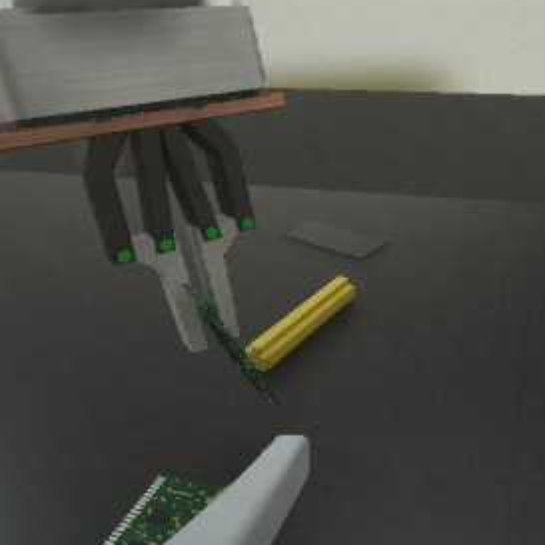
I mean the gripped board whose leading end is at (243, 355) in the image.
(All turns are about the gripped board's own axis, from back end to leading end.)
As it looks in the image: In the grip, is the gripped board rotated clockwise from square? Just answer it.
no

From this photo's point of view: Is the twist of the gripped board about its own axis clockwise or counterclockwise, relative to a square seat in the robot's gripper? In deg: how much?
counterclockwise, 17 degrees

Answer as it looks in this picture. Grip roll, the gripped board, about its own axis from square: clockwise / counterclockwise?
counterclockwise

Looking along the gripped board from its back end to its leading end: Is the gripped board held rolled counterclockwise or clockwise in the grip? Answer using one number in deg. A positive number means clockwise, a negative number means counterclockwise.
+17
